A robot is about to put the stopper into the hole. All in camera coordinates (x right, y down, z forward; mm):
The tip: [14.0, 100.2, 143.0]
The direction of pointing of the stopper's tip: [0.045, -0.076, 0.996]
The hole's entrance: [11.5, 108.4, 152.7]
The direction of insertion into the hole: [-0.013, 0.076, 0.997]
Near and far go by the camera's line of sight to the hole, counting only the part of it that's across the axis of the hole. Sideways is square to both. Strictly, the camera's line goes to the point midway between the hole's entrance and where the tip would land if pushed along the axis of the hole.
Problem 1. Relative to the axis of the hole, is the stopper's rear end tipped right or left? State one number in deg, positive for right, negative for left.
-5

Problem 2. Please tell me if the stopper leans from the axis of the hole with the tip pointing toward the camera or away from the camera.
toward

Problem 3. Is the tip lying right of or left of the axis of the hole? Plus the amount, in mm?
3 mm right

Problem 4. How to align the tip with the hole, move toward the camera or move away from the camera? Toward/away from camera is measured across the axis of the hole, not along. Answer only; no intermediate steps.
away
